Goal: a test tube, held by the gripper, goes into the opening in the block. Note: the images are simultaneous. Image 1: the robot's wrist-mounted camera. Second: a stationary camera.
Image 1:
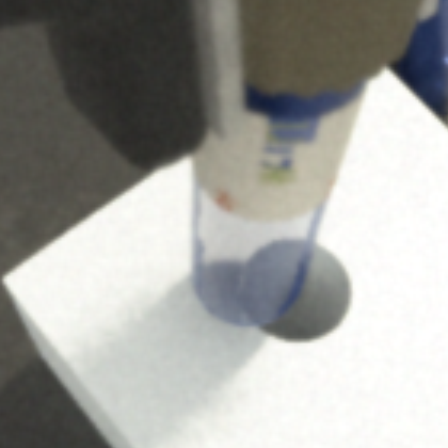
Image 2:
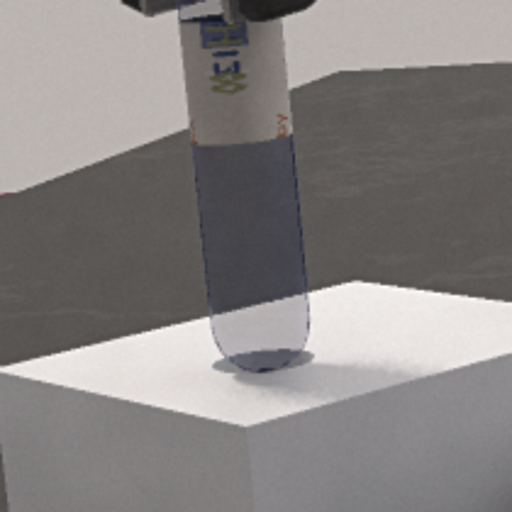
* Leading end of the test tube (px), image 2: [265, 370]
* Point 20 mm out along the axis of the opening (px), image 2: [252, 247]
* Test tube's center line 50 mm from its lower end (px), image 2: [235, 75]
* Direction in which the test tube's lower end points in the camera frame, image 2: [0.09, 0.97, 0.21]
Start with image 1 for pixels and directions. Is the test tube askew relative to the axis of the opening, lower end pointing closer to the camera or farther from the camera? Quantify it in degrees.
0°
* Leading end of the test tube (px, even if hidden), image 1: [244, 291]
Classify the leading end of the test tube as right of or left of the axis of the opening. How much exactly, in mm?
Left, 7.8 mm
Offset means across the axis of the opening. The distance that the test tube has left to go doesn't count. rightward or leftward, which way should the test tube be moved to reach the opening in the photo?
rightward
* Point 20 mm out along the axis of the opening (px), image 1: [314, 232]
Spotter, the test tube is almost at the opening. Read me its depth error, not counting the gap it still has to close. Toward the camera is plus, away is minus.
+2.4 mm
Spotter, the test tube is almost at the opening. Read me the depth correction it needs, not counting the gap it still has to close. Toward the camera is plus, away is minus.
-2.4 mm
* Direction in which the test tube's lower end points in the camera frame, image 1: [-0.11, 0.22, 0.97]
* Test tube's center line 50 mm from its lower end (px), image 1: [275, 104]
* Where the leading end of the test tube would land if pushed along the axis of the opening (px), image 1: [243, 291]
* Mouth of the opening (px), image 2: [263, 361]
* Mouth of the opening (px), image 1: [296, 289]
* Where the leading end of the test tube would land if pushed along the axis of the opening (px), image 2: [265, 371]
